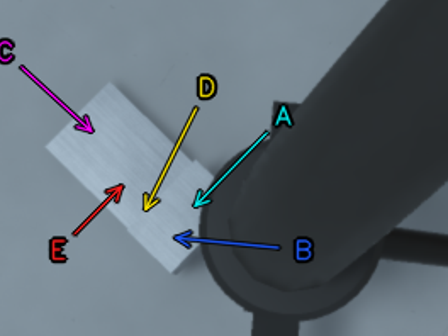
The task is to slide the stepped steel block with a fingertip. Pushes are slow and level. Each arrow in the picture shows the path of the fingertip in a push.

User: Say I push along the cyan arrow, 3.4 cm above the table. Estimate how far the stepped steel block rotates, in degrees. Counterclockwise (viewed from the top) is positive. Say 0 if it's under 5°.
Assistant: -27
